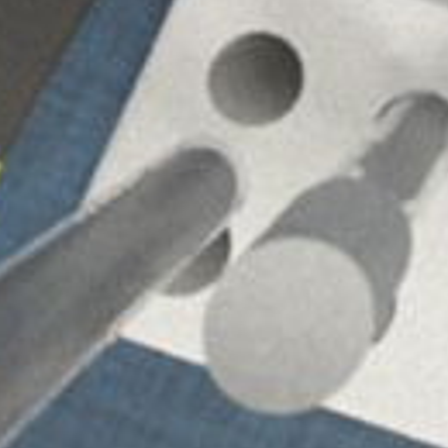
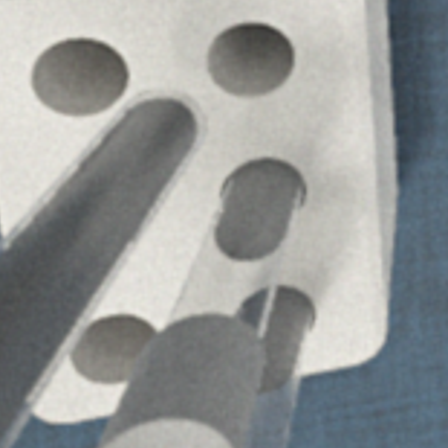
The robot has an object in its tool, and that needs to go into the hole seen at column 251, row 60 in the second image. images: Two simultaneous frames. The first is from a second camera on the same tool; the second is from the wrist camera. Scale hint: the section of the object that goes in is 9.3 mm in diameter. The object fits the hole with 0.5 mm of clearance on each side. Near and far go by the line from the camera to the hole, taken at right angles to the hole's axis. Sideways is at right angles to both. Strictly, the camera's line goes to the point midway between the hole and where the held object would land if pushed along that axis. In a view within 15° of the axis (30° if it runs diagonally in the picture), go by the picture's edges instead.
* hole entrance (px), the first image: (256, 79)
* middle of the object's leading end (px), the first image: (203, 181)
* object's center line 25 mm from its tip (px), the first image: (44, 314)
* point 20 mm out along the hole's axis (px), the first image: (172, 132)
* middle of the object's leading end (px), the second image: (164, 123)
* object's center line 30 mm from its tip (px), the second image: (23, 308)
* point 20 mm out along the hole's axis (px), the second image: (209, 137)
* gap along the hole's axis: 11.1 mm
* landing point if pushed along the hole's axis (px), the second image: (192, 81)
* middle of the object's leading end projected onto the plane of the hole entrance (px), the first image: (247, 146)
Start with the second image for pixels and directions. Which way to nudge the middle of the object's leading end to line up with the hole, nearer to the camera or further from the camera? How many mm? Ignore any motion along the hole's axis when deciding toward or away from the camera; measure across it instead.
nearer, 5.3 mm
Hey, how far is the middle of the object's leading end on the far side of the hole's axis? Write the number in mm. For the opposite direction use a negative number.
5.3
